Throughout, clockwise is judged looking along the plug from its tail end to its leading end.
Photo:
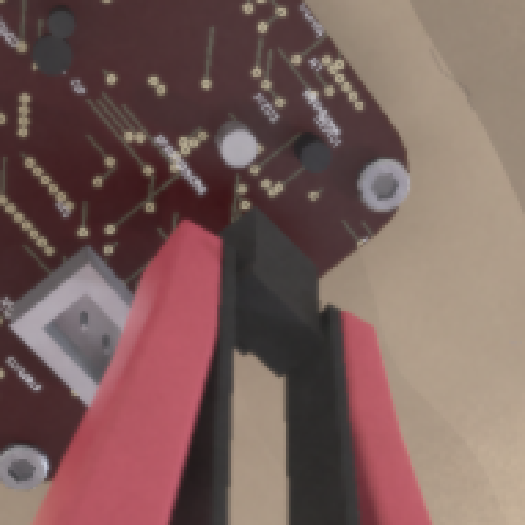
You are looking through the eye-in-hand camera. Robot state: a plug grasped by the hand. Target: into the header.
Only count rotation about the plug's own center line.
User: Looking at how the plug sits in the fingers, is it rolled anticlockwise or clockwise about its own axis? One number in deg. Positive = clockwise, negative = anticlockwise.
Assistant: 15
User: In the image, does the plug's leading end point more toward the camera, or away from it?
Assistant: away
